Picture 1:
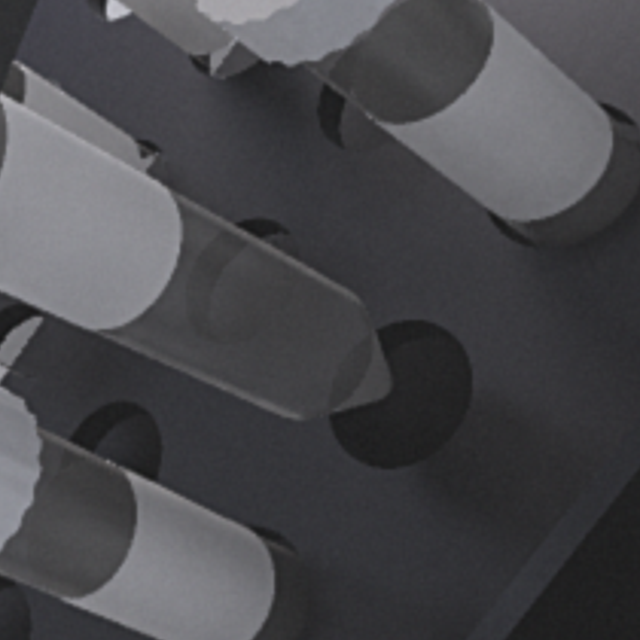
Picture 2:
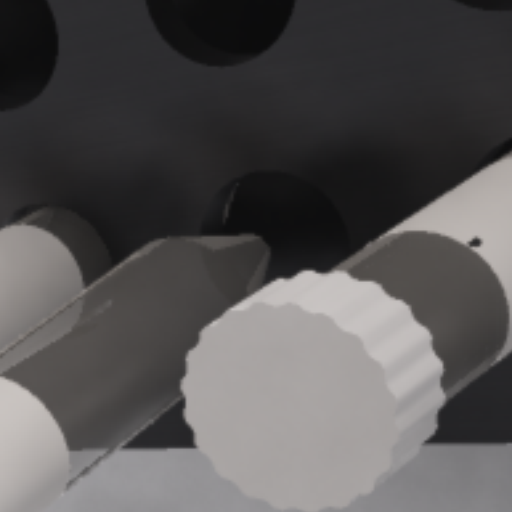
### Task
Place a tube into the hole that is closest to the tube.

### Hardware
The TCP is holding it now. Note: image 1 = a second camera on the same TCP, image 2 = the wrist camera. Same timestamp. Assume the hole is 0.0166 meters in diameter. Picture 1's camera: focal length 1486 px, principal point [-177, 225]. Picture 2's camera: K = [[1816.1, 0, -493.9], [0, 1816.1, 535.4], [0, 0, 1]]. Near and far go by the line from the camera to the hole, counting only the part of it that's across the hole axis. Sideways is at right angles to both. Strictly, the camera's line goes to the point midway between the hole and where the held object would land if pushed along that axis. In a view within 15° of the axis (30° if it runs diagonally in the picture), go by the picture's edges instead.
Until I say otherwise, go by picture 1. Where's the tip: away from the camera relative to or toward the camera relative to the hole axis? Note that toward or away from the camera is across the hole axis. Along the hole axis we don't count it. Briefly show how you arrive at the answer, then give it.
Picture 1: tip at [375, 383], hole at [397, 393]
Picture 2: tip at [254, 250], hole at [273, 247]
Let g be the gap along the axis, d the offset away from picture 1's camera, and s the offset downward in picture 1
s ≈ 0.4 mm
In picture 1 it looks 2.3 mm out along the axis: 0.62 g + 0.79 d = 2.3
In picture 2 it looks 1.7 mm out along the axis: 0.55 g - 0.29 d + 0.78 s = 1.7
Solving: g = 2.9 mm, d = 0.7 mm
Answer: away
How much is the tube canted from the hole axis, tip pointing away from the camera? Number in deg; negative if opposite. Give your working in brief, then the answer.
Tip at [375, 383]
50 mm back along its center line: [64, 226]
If it were straight, that would be at [49, 182]
The difference has a component of 33.1 px toward the camera
At about 7.22 px/mm, that's 33.1 / 7.22 = 4.6 mm
Its rear end leans asin(4.6 / 50) = 5° that way, so its tip points away from the camera
Answer: +5
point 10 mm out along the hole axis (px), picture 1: [342, 358]
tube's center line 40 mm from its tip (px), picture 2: [24, 426]
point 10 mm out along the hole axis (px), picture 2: [222, 278]
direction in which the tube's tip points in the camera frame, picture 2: [0.73, -0.49, 0.48]
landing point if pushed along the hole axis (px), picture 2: [268, 242]
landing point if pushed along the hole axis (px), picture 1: [391, 393]
